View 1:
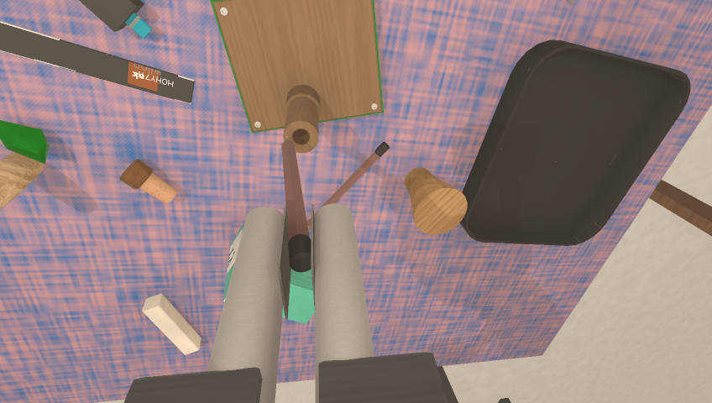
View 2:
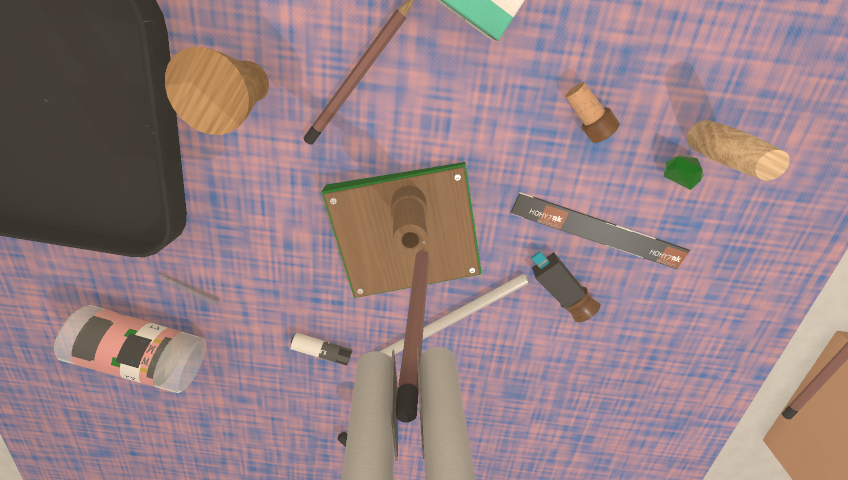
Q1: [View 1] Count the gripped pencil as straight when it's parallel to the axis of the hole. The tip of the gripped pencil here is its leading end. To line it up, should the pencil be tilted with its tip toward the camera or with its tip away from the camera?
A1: Tilt it 5° with its tip toward the camera.
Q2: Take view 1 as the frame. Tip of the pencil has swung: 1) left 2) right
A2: 1
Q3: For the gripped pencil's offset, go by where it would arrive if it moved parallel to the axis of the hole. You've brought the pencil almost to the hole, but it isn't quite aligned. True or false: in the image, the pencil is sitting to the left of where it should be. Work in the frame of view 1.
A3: True
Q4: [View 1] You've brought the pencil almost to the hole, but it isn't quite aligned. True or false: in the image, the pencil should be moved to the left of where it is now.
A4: False
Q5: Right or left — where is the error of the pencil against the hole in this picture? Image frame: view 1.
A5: Left
